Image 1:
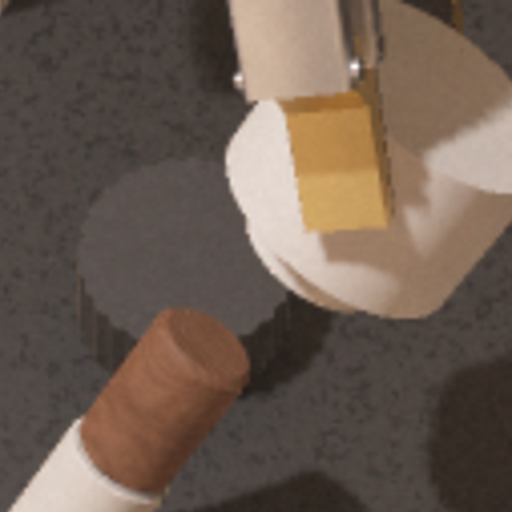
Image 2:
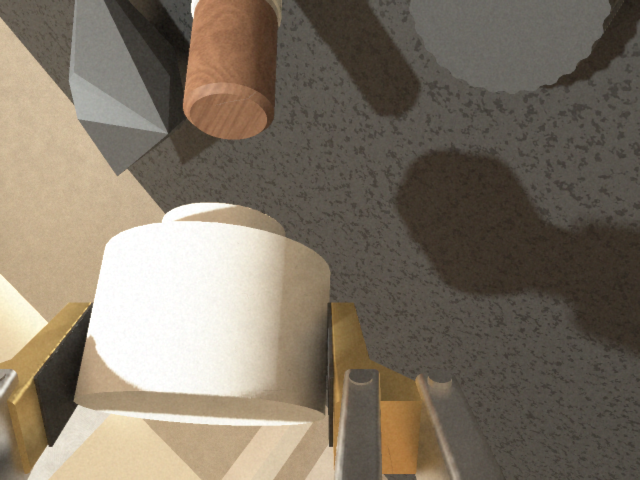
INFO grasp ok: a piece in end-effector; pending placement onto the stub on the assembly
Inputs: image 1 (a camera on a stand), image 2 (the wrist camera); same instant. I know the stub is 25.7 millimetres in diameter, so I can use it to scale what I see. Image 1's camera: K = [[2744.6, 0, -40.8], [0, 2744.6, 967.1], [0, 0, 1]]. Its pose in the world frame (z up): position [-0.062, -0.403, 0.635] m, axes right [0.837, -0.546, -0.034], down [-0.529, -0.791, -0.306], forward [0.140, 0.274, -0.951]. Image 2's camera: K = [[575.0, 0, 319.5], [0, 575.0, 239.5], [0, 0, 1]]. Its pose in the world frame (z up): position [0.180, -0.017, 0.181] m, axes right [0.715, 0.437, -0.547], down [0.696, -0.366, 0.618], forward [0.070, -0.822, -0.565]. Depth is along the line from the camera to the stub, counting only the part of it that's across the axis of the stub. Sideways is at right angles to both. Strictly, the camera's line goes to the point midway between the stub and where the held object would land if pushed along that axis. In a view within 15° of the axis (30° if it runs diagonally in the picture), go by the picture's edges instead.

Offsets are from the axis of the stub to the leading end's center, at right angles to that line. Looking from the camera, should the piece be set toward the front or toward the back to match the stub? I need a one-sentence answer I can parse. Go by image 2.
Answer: It should be set toward the front.
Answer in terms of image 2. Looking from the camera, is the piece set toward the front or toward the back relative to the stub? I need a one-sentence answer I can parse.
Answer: It is set toward the back.
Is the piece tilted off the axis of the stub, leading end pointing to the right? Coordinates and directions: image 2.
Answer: Yes
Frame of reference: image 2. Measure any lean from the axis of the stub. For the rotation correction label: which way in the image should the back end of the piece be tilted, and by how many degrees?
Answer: Right, 2°
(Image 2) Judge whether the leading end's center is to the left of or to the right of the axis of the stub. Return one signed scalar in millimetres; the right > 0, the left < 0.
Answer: 1.3
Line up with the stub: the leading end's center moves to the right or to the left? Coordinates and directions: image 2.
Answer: Left
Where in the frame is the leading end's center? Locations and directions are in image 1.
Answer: [310, 256]
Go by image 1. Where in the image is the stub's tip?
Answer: [208, 342]
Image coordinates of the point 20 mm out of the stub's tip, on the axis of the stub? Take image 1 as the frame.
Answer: [256, 278]
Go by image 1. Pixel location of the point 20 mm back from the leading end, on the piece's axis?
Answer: [362, 189]
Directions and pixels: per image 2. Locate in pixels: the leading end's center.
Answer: [224, 230]
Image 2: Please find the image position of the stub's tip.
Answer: [228, 117]
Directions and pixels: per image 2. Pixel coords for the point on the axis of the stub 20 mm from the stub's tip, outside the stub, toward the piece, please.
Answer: [223, 179]
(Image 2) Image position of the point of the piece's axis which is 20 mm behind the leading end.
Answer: [216, 300]
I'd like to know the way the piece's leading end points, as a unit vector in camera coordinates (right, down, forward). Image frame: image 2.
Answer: [0.04, -0.91, 0.40]
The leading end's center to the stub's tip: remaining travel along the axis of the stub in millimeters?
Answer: 32.0 mm
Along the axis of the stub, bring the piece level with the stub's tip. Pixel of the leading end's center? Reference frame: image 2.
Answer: [232, 131]
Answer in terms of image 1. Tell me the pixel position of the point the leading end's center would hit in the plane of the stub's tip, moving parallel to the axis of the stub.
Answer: [230, 360]
